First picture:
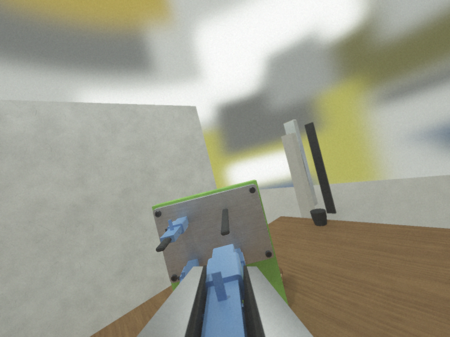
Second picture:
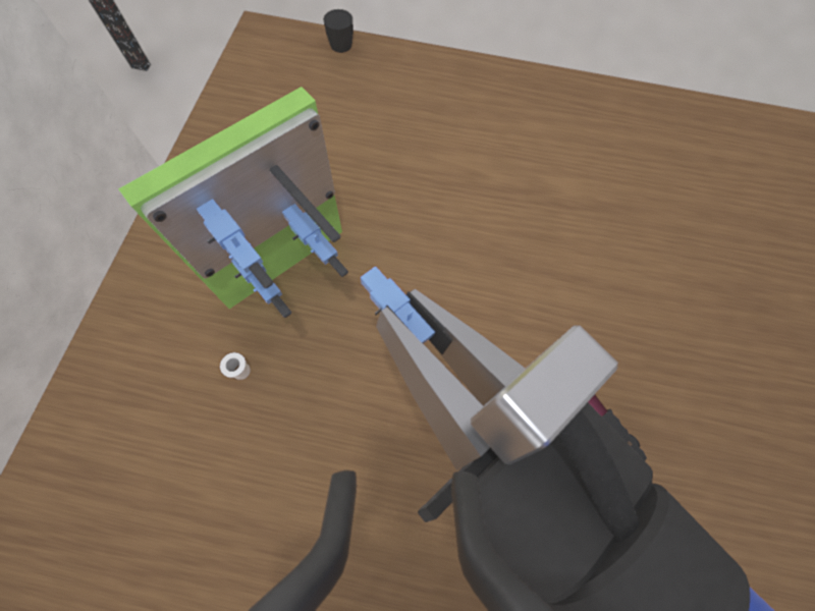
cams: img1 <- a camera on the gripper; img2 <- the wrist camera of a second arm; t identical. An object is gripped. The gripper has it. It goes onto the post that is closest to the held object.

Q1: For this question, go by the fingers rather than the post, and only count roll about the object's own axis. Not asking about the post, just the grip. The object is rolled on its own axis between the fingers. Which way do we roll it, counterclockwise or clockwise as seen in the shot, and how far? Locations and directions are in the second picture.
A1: Clockwise, 14°
